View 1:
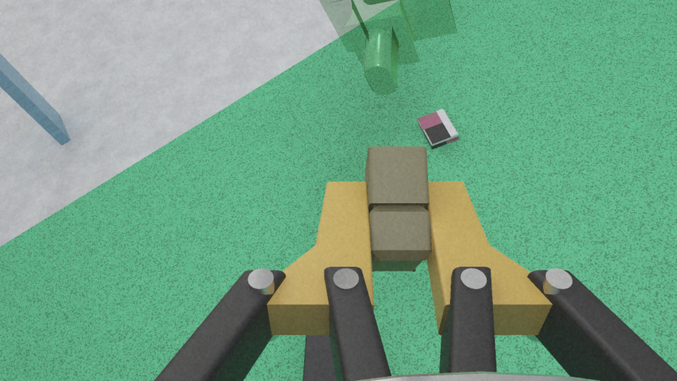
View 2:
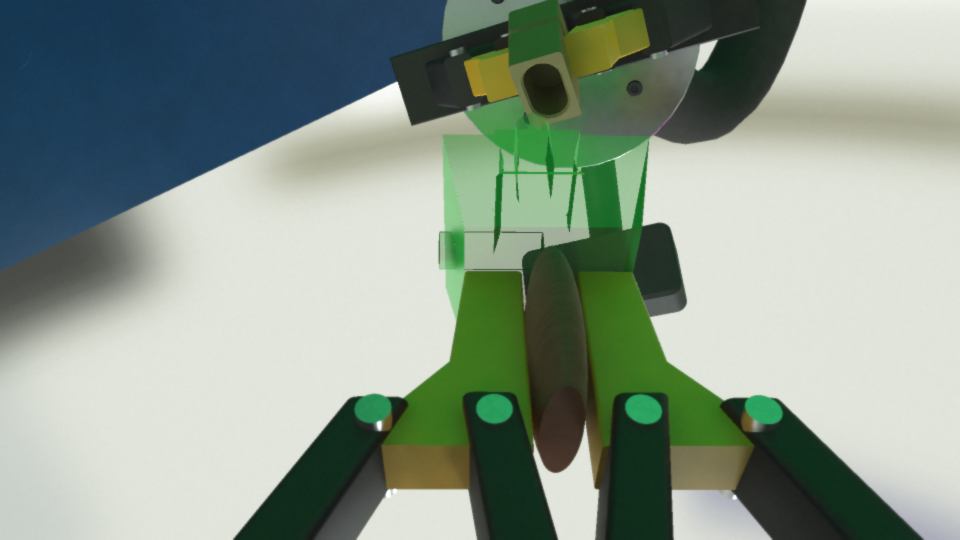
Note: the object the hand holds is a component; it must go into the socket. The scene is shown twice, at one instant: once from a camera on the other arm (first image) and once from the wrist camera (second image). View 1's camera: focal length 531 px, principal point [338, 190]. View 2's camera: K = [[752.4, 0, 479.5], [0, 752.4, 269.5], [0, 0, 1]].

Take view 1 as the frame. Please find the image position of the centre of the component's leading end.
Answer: [380, 81]

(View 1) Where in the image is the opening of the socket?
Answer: [393, 161]

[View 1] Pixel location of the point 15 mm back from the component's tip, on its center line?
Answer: [382, 34]

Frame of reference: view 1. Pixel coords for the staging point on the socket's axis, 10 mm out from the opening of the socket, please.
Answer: [392, 121]

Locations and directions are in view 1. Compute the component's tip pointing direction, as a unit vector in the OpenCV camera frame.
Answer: [-0.08, 0.91, -0.40]

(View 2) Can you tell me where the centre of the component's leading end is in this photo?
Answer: [530, 140]

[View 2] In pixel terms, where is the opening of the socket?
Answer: [545, 91]

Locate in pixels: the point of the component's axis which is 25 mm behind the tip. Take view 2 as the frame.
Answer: [538, 215]

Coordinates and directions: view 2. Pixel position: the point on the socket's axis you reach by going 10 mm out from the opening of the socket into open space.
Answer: [547, 119]

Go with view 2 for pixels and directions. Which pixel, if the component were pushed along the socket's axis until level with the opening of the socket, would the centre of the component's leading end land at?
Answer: [528, 69]

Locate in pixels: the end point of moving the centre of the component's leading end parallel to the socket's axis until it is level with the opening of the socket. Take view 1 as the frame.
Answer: [382, 171]

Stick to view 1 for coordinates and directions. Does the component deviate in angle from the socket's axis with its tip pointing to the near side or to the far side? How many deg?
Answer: 7° to the near side

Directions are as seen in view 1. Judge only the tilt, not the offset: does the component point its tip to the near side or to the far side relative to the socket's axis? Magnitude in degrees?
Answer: 7° to the near side

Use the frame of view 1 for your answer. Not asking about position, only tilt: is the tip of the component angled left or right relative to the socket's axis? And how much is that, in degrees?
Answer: 4° left

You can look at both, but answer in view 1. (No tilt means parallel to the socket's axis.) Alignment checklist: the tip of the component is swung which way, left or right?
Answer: left

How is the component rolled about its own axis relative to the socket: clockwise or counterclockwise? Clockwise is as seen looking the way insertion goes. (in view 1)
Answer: clockwise

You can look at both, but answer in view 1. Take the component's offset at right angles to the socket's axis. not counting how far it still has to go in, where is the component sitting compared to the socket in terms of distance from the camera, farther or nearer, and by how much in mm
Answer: farther, 6.9 mm

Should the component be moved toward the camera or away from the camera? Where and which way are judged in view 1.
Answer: toward the camera

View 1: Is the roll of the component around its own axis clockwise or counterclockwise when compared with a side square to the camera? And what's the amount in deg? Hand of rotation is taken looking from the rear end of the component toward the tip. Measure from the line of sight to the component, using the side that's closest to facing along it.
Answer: 18° clockwise

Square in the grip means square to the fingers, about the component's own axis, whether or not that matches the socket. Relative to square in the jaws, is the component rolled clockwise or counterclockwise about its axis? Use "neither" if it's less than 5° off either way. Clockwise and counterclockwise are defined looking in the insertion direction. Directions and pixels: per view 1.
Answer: neither

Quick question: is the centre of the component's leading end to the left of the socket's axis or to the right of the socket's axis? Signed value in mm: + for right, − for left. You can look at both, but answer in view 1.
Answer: -2.6

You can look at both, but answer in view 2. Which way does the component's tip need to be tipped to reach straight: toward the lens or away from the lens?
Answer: Toward the lens, by 8°.

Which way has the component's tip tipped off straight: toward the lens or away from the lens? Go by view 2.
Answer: Away from the lens, by 8°.
